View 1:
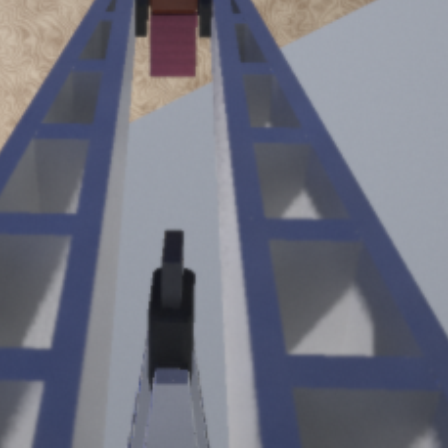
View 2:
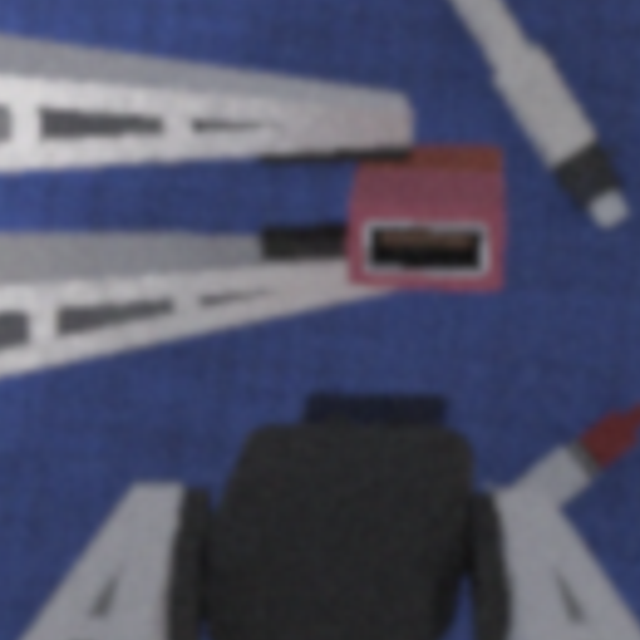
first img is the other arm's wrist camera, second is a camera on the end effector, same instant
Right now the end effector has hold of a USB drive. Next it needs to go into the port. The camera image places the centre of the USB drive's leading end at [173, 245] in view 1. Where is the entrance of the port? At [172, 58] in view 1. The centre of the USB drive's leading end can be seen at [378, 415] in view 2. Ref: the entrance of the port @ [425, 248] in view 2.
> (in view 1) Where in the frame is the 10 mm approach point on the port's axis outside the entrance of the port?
[171, 101]
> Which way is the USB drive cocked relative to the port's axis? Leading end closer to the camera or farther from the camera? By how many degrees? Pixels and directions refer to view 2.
0 degrees
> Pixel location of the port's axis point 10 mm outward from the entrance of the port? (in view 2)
[423, 282]
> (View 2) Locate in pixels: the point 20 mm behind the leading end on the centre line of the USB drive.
[346, 524]
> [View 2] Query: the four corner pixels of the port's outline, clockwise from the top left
[368, 225], [484, 229], [482, 272], [367, 268]
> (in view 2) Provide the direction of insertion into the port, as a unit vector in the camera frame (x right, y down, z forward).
[0.05, -0.46, 0.89]
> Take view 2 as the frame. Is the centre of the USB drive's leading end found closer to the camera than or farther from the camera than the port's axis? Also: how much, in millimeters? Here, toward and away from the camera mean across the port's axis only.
0.5 mm closer
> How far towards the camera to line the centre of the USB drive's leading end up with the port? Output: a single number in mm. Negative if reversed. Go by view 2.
-0.5
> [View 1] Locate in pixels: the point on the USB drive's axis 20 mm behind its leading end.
[171, 321]
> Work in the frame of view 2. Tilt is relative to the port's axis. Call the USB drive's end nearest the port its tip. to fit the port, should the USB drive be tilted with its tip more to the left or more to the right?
left
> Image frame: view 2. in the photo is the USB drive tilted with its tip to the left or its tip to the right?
right
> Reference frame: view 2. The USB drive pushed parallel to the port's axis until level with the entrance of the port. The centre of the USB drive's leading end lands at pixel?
[396, 242]
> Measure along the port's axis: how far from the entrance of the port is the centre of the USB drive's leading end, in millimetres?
44.1 mm
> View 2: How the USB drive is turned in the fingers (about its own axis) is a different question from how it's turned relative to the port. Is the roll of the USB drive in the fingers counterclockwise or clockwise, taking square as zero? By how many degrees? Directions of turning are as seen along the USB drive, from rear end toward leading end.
4 degrees counterclockwise
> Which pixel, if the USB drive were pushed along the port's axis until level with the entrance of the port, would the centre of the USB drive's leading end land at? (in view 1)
[175, 65]
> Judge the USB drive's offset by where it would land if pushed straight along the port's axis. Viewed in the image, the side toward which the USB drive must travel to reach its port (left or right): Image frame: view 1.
Left
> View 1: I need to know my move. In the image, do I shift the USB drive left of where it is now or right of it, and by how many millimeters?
Left of it, 0.7 mm
